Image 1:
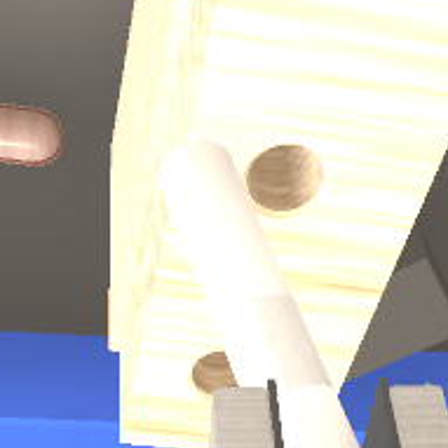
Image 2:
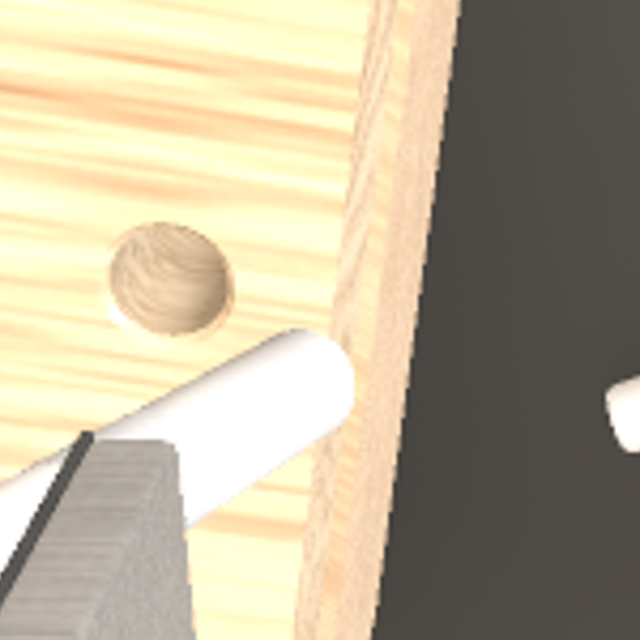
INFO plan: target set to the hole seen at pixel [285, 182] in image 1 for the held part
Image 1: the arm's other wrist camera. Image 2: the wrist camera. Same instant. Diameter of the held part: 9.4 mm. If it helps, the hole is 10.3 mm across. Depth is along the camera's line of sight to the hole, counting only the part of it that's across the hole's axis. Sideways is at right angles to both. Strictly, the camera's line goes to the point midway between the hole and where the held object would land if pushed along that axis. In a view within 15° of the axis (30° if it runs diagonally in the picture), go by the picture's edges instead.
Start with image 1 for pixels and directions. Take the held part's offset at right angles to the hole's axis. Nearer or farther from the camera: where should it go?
farther
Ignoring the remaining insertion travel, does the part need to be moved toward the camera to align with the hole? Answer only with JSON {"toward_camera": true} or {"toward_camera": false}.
{"toward_camera": false}
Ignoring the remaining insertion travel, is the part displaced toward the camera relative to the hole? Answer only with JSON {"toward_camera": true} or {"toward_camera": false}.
{"toward_camera": true}
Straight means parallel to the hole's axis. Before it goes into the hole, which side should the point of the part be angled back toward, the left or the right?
It should be angled back toward the right.
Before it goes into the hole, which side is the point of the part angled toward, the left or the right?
It's angled toward the left.
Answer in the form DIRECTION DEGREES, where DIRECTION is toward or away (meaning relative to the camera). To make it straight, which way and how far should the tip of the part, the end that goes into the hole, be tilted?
away 14
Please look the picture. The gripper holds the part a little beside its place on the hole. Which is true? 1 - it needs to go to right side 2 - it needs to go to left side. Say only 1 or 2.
1
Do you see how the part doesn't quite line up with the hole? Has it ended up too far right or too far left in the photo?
It's ended up too far left.
